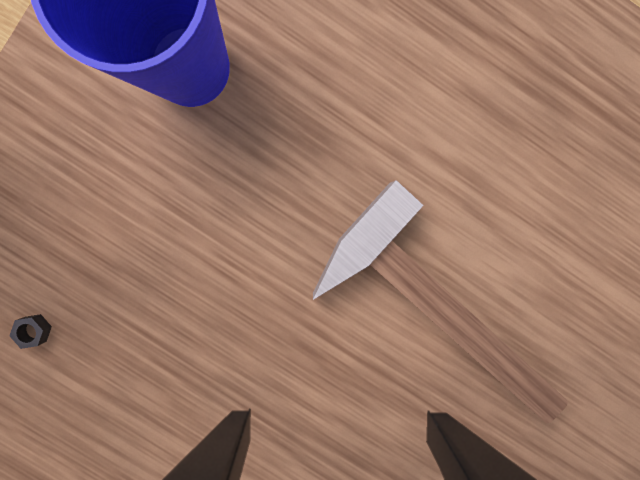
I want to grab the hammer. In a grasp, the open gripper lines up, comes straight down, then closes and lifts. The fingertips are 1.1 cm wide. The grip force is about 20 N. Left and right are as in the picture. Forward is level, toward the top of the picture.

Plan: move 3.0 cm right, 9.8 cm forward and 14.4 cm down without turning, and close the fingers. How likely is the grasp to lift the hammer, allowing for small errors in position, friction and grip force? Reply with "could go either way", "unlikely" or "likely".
unlikely

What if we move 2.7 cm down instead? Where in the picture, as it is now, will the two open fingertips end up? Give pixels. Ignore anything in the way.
[260, 390] and [408, 391]

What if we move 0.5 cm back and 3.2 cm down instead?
[262, 396] and [405, 398]

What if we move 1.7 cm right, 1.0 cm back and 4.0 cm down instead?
[305, 401] and [441, 402]

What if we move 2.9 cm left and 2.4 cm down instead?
[181, 393] and [332, 395]

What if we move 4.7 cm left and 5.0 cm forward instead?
[98, 272] and [281, 275]

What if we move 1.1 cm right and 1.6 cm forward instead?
[286, 375] and [462, 377]

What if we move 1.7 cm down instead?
[258, 401] and [415, 402]
